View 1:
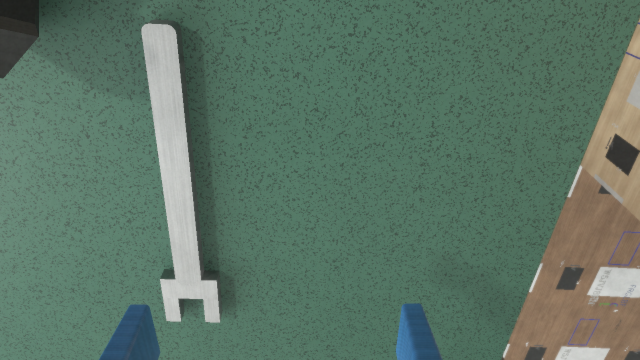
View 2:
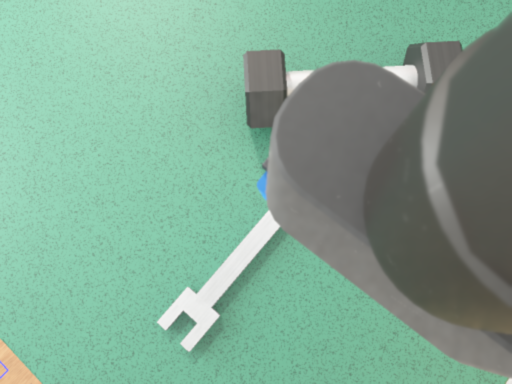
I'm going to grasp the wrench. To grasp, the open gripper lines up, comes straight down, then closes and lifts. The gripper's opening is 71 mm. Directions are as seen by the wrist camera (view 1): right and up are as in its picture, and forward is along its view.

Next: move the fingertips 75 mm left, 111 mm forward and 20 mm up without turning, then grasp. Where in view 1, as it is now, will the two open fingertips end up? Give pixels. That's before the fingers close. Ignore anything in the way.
[87, 223] and [222, 223]

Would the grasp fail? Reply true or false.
false
